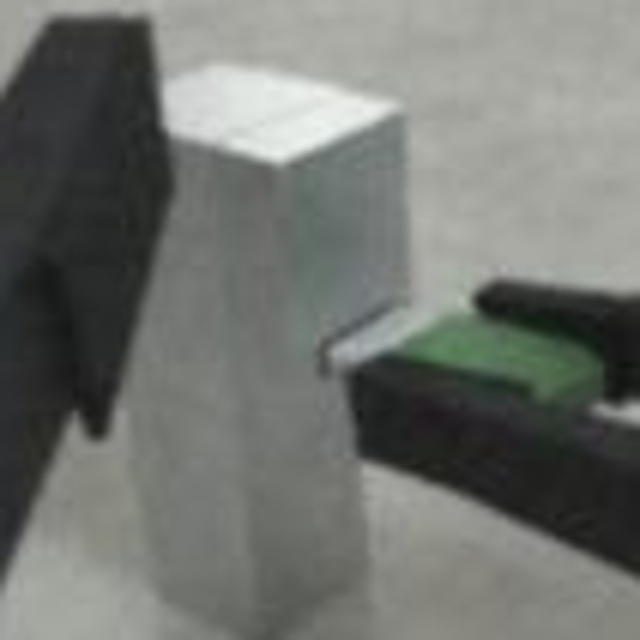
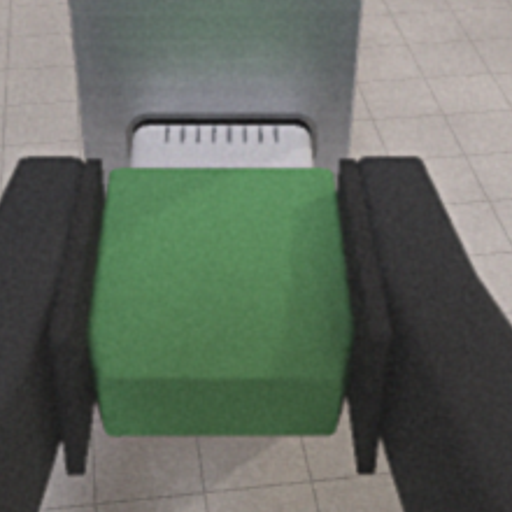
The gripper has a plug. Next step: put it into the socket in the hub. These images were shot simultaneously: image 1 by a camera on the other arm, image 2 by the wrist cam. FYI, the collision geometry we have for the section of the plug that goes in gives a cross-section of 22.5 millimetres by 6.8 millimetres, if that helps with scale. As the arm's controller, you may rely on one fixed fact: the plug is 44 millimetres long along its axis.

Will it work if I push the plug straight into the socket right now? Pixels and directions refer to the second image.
Yes. It's lined up and straight, so guide it straight in.
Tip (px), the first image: (365, 342)
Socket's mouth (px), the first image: (360, 341)
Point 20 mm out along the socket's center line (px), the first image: (447, 368)
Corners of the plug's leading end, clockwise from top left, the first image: (325, 349), (402, 304), (403, 336), (327, 382)
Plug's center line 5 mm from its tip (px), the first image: (386, 349)
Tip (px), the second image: (221, 147)
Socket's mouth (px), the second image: (222, 142)
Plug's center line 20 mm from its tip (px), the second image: (221, 246)
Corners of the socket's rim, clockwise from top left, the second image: (131, 118), (312, 118), (309, 165), (134, 165)
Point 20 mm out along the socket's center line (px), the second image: (222, 239)
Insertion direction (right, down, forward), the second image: [-0.01, -0.66, 0.76]
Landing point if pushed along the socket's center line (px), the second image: (221, 142)
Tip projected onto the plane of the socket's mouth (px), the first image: (360, 341)
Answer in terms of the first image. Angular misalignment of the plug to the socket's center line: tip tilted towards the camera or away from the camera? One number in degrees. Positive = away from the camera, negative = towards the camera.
0
